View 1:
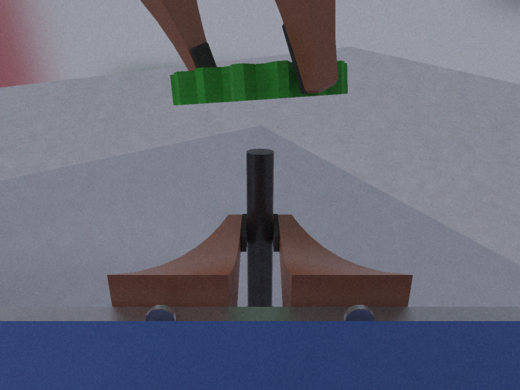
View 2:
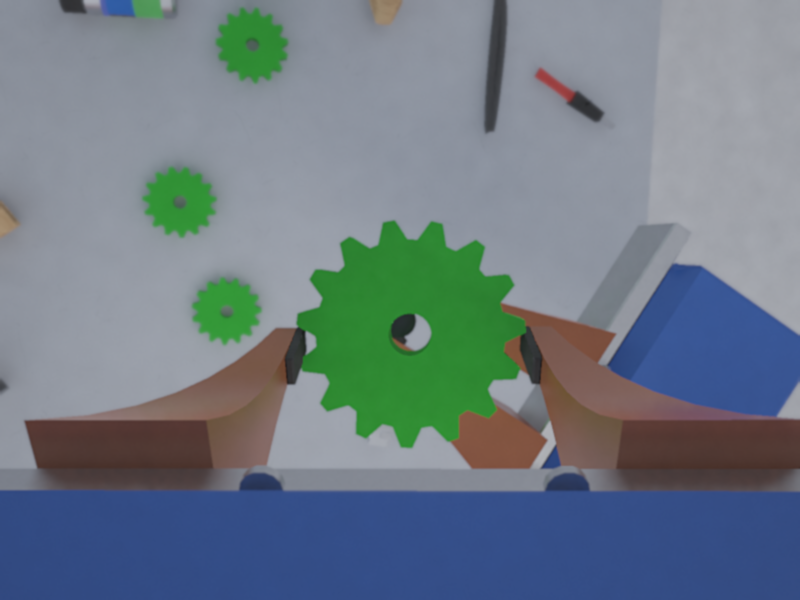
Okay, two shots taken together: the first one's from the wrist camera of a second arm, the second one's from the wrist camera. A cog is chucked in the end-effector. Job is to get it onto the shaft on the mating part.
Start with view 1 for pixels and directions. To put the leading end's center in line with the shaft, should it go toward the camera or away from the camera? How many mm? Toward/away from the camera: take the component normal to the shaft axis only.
away, 2 mm
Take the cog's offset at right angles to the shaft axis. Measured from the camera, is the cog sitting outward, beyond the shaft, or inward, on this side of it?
Inward
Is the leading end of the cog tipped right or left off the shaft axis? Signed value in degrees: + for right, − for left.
3.9
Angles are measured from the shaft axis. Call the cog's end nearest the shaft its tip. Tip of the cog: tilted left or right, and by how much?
Right by 3.9°
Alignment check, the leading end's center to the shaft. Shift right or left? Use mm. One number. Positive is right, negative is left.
0
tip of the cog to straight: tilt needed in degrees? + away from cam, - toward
+5.8°
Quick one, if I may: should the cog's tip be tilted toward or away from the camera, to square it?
Away
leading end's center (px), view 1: (260, 99)
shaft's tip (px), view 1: (260, 151)
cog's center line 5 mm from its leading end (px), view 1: (259, 80)
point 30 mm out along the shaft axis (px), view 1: (260, 40)
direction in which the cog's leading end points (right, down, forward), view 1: [0.07, 0.97, 0.22]
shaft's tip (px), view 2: (399, 321)
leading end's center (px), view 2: (410, 330)
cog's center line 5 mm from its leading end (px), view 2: (410, 333)
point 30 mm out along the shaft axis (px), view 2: (410, 334)
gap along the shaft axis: 15 mm
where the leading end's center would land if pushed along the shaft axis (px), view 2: (405, 324)
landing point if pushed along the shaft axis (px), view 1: (260, 152)
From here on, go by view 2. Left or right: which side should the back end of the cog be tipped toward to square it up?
Right
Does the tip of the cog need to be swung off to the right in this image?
No.
